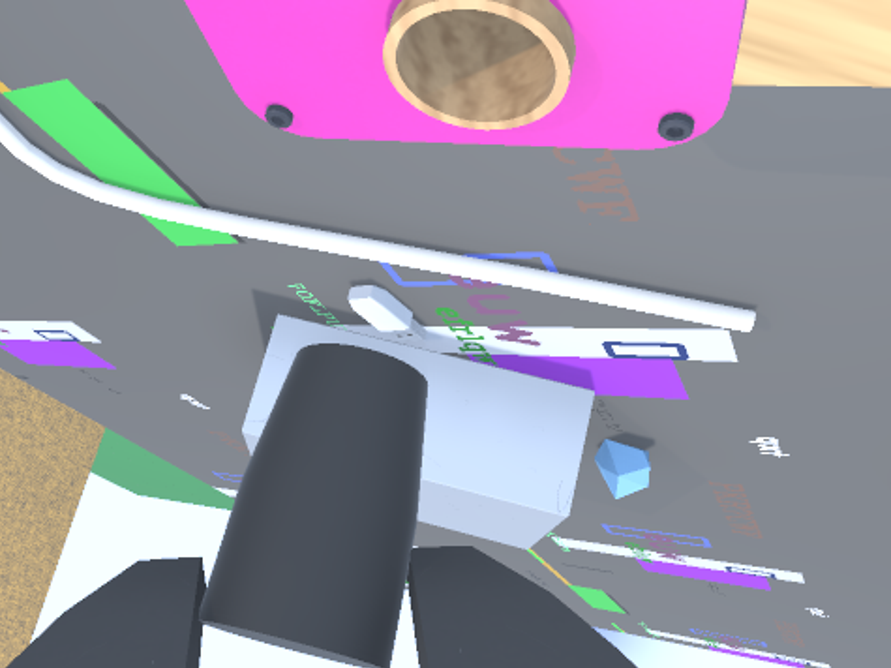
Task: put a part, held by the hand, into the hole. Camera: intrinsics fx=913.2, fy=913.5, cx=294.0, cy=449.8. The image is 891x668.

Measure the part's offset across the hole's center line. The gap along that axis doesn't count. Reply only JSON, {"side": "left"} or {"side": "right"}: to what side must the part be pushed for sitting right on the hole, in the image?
{"side": "right"}
